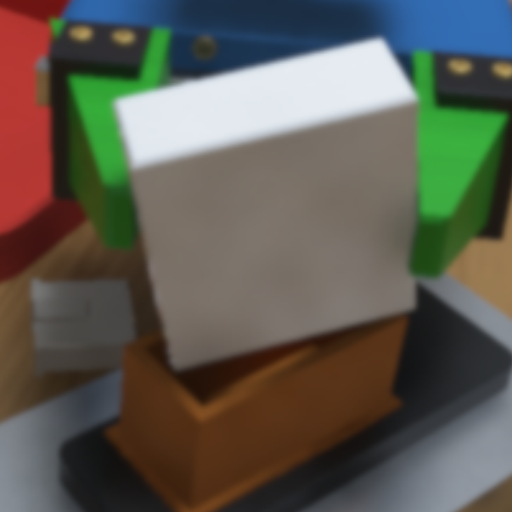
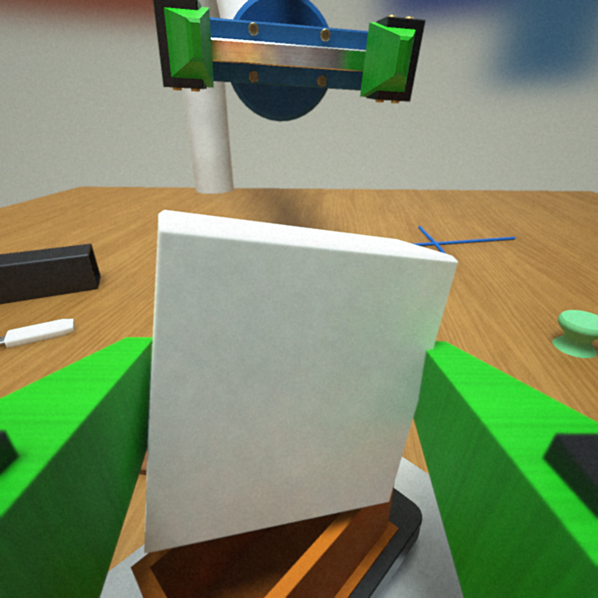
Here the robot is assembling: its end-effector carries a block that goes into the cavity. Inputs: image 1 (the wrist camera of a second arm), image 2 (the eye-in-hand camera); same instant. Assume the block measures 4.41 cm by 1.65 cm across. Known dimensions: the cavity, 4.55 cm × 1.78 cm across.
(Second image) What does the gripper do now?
Tilt the block's rear end 11° left and 9° towards the camera, pivoting on its lower end. Roll it 25° counterclockwise, as seen from its rear end. Shift the block 1.7 mm right and 0.7 mm towards the camera. Then push it straight in.

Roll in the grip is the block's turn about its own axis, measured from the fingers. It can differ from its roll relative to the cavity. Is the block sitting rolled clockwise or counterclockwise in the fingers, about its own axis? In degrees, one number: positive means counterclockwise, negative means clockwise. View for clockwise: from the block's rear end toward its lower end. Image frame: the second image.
+19

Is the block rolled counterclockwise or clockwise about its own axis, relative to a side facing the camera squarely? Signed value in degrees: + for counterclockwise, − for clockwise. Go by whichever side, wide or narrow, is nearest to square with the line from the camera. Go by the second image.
+24
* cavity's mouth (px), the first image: (270, 330)
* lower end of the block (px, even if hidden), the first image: (283, 308)
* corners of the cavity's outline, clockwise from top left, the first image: (142, 347), (327, 265), (390, 313), (202, 407)
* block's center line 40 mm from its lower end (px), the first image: (266, 144)
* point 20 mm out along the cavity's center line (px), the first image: (283, 244)
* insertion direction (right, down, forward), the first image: [-0.09, 0.83, 0.56]
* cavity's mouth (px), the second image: (279, 511)
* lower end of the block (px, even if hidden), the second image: (269, 489)
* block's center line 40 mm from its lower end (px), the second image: (302, 292)
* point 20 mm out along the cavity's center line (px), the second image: (275, 440)
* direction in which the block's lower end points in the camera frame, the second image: [-0.16, 0.95, 0.28]
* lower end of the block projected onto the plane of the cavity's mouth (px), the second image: (270, 509)
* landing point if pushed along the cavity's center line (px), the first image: (279, 333)
